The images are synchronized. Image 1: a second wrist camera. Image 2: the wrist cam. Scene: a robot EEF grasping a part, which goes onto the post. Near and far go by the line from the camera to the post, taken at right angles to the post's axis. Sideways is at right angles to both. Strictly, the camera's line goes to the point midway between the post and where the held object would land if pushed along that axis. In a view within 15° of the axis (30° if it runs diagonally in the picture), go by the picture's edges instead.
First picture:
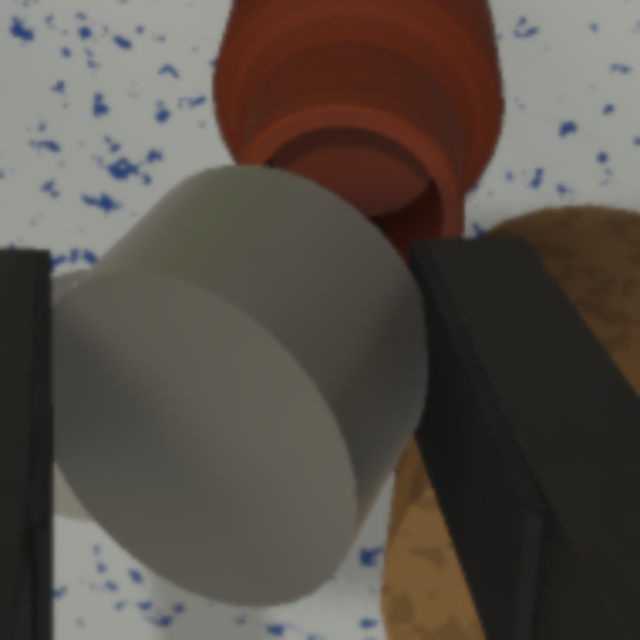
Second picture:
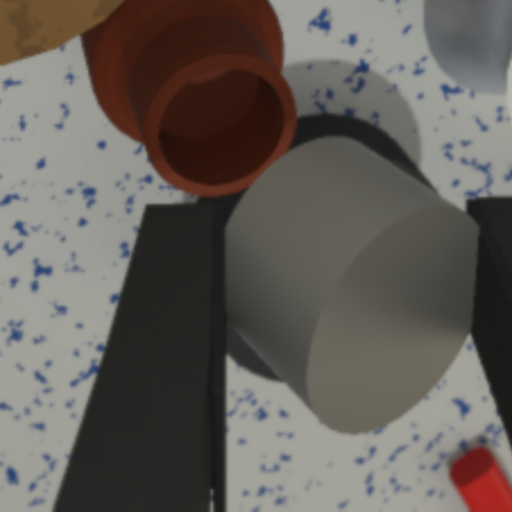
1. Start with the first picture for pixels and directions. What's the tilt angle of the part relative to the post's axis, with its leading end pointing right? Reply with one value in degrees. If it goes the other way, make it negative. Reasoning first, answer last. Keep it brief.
Leading end at (280, 311)
10 mm back along its center line: (227, 381)
If it were straight, that would be at (269, 392)
The difference has a component of 43.3 px left
At about 13.22 px/mm, that's 43.3 / 13.22 = 3.3 mm
Its back end leans asin(3.3 / 10) = 19° that way, so its leading end points right
Final answer: 19

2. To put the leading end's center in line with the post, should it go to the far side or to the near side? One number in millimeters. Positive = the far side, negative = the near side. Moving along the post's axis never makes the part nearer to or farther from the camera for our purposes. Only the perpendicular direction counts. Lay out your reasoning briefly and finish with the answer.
The first picture: leading end at (280, 311), post at (347, 210)
The second picture: leading end at (304, 236), post at (222, 128)
Let g be the gap along the axis, d the offset away from the first picture's camera, and s the offset to the right in the first picture
s ≈ -4.9 mm
In the first picture it looks 8.7 mm out along the axis: 0.53 g + 0.85 d + 0.03 s = 8.7
In the second picture it looks 16.2 mm out along the axis: 0.54 g - 0.76 d - 0.35 s = 16.2
Solving: g = 22.1 mm, d = -3.4 mm
Final answer: 3.4

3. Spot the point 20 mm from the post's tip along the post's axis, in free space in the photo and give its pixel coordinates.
(338, 340)

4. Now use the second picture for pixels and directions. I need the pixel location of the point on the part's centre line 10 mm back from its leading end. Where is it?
(358, 282)

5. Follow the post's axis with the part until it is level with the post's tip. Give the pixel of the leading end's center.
(255, 145)

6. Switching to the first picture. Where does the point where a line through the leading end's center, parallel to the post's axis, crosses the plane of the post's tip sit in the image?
(299, 172)
